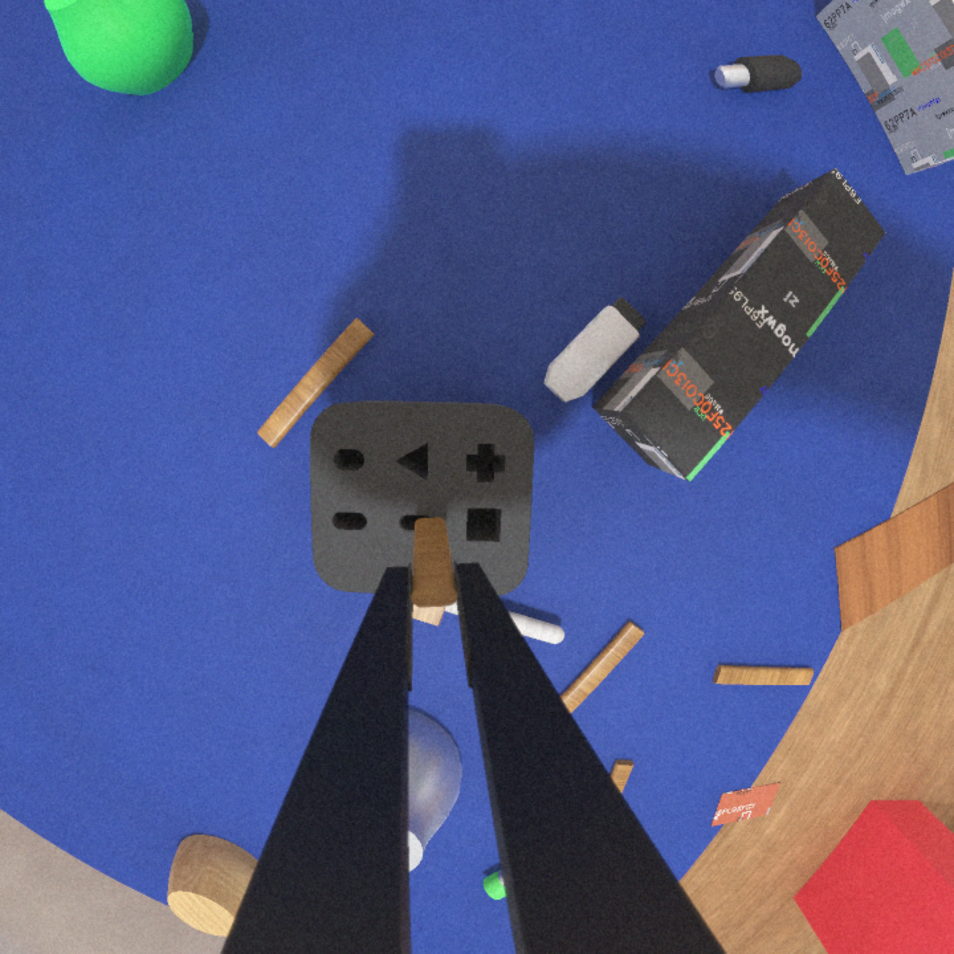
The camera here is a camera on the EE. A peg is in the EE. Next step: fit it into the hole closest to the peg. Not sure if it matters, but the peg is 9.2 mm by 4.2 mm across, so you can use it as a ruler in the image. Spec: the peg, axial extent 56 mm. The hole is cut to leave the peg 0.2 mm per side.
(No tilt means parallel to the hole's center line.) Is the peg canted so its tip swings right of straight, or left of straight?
Left
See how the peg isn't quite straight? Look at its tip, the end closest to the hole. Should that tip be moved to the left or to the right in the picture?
Right
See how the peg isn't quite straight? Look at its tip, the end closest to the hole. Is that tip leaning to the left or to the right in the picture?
Left
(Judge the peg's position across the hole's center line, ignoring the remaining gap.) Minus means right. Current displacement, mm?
-4.5 mm
